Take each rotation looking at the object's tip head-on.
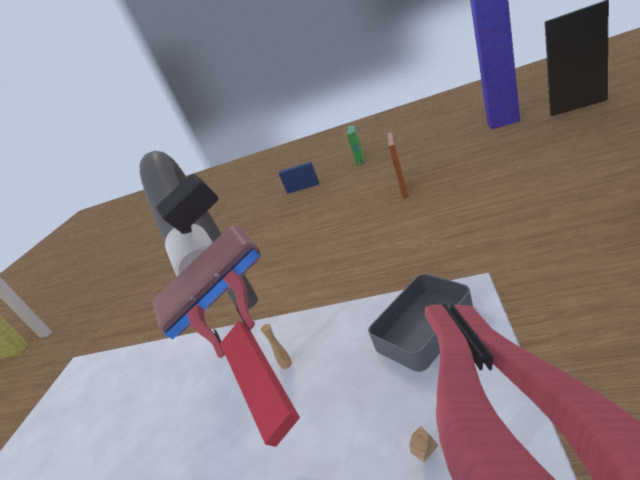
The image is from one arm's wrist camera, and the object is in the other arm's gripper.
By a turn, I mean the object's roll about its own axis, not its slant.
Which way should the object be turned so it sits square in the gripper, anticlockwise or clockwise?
Clockwise
